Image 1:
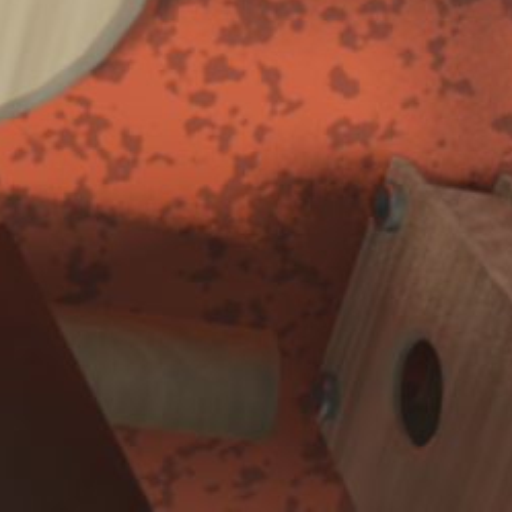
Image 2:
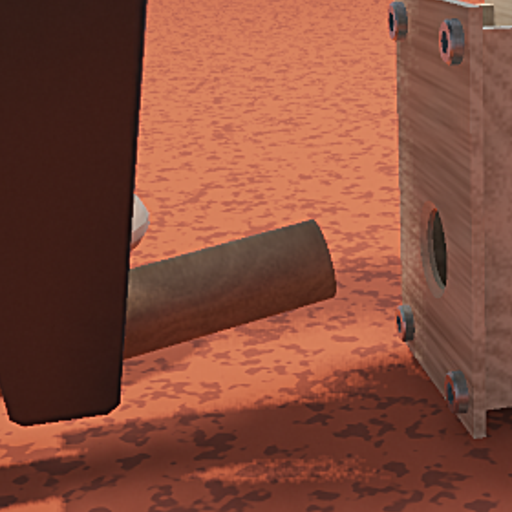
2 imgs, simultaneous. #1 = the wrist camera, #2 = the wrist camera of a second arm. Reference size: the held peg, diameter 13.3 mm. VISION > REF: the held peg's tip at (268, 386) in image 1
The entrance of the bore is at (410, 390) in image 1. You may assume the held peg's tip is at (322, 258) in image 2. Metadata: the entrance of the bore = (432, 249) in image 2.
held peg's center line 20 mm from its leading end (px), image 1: (108, 366)
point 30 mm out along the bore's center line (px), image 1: (186, 362)
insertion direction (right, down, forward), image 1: [0.97, 0.18, 0.19]
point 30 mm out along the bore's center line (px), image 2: (254, 267)
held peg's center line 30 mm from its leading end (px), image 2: (139, 310)
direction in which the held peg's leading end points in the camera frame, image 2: [0.92, -0.24, 0.30]
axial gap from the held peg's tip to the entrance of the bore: 19.2 mm
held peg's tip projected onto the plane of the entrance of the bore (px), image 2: (435, 246)
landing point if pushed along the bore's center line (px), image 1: (409, 403)

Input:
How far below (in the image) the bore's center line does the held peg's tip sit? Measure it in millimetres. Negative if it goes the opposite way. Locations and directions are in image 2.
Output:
-0.4

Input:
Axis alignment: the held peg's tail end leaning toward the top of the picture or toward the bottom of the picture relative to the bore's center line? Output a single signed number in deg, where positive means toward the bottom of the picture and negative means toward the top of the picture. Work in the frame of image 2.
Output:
+9.8

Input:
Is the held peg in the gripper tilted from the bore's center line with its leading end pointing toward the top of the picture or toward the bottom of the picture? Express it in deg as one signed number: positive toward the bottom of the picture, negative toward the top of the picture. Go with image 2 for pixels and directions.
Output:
-9.8

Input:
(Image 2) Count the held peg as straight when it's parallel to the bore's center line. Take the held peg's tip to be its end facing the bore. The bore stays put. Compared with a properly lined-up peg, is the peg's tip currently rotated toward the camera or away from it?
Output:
The tip is rotated 2.8° away from the camera.

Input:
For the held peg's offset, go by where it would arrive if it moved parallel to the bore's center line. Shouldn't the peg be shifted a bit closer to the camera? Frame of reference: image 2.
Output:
No

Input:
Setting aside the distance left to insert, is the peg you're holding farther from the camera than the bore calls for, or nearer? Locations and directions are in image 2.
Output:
Nearer
